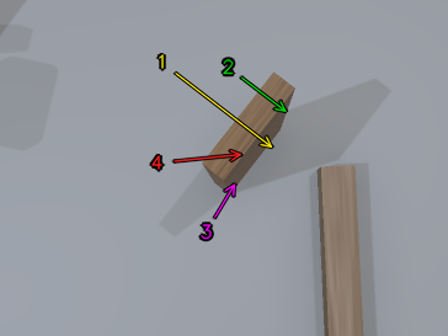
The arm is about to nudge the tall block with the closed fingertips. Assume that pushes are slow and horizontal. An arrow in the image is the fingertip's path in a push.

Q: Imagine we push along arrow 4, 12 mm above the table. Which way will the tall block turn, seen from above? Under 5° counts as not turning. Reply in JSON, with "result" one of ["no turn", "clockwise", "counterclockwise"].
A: {"result": "counterclockwise"}
